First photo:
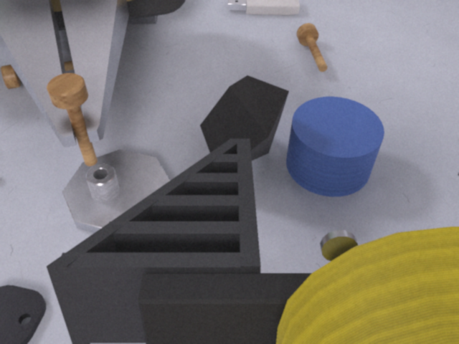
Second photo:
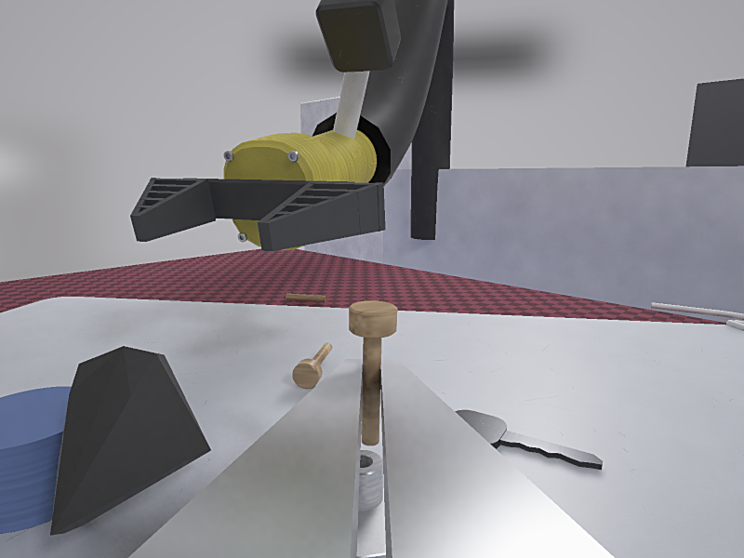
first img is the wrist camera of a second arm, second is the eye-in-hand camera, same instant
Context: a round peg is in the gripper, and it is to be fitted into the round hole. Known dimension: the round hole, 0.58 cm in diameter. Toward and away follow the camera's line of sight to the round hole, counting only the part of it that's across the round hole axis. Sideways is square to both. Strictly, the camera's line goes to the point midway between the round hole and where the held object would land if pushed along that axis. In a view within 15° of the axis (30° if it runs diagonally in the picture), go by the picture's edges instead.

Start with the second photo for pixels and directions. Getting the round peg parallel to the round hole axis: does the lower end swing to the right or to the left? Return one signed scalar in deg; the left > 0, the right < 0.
-1
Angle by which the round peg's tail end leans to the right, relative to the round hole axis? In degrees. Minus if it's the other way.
1
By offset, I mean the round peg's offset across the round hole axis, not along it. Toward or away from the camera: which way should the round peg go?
Away from the camera
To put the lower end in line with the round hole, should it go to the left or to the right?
Left
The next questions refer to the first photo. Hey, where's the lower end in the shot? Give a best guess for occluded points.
(91, 161)
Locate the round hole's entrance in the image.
(100, 173)
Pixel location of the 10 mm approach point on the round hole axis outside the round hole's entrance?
(95, 156)
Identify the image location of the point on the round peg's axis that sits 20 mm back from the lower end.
(78, 122)
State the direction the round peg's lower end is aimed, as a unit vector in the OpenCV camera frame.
[0.00, 0.67, 0.74]
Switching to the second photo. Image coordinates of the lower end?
(370, 441)
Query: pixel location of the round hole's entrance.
(362, 461)
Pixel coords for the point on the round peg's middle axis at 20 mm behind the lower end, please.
(371, 370)
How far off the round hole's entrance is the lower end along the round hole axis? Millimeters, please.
6.6 mm
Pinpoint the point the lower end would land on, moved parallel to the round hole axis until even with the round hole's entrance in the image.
(370, 463)
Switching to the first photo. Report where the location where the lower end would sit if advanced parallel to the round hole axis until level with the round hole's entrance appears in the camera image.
(94, 173)
